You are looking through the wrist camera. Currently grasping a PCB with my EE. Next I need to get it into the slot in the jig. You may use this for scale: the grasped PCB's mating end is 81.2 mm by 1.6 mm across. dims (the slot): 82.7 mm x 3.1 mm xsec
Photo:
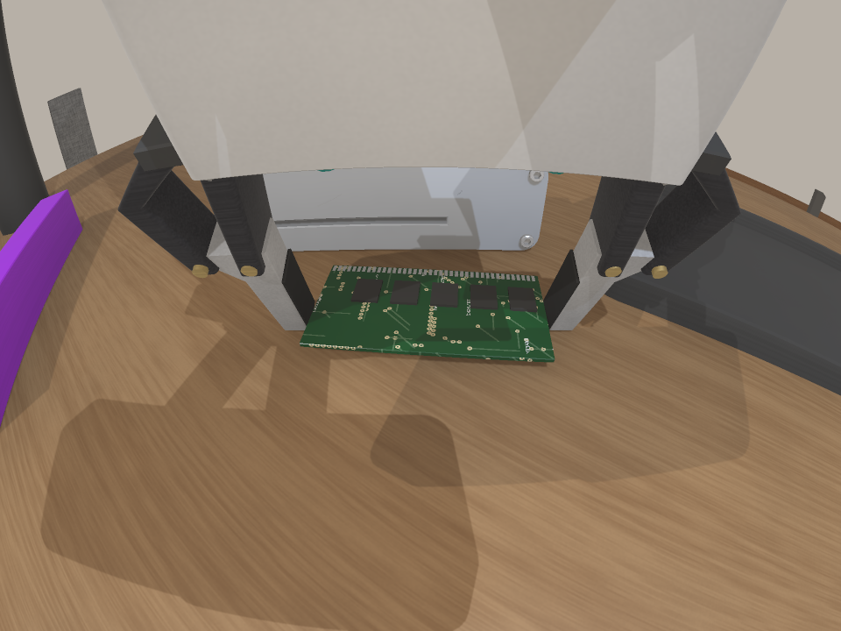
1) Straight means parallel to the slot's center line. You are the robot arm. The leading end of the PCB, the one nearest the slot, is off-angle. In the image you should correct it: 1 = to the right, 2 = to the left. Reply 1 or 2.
2
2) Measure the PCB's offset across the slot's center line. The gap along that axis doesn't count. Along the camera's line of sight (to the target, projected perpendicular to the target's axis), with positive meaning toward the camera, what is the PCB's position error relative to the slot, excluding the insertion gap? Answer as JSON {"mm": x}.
{"mm": -5.0}
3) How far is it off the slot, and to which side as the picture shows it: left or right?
36.6 mm to the right
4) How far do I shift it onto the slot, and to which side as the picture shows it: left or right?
36.6 mm to the left
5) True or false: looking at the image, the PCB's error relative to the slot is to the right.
True
